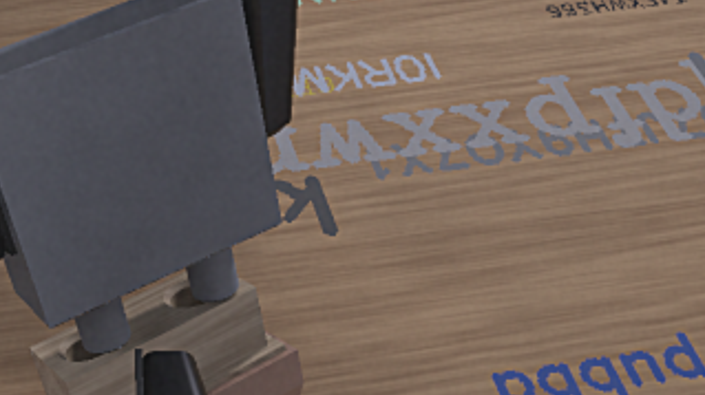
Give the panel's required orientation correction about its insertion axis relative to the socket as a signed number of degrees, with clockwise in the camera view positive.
-3°
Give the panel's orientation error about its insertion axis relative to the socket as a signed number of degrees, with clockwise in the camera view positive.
3°
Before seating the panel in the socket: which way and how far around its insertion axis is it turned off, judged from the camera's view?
clockwise 3°
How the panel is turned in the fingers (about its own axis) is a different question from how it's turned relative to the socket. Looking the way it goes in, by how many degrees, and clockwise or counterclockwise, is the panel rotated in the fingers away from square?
It's rotated 3° clockwise away from square.
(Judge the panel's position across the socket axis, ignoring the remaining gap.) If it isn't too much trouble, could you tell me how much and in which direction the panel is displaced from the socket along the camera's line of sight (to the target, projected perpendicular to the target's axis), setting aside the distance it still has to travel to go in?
2.0 mm toward the camera
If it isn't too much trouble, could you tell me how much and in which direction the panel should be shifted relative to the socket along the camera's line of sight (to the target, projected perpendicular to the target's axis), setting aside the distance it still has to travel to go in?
2.0 mm away from the camera
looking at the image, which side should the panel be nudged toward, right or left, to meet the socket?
left
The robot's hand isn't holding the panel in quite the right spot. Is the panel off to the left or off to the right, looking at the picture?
It's off to the right.
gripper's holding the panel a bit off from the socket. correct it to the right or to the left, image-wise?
to the left
